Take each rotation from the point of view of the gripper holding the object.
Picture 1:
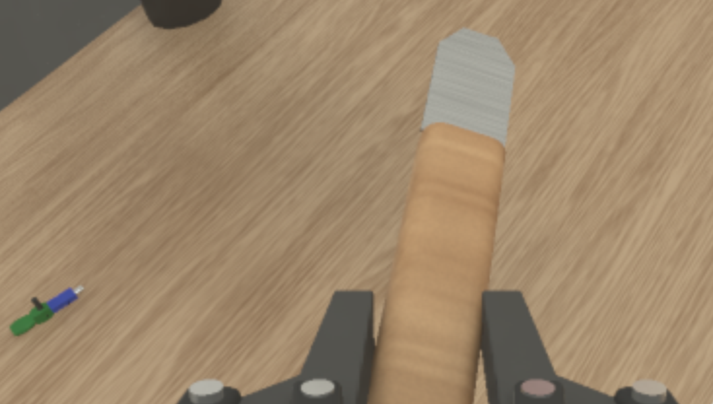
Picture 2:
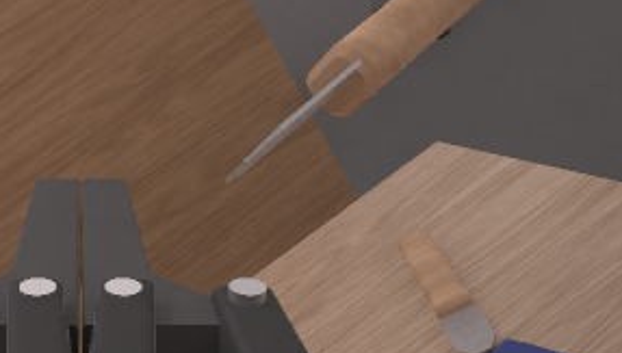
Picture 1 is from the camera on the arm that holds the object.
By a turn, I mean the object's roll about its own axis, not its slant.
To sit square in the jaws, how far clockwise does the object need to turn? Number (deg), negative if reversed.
-16
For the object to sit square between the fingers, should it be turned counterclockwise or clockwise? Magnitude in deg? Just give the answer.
16 degrees counterclockwise
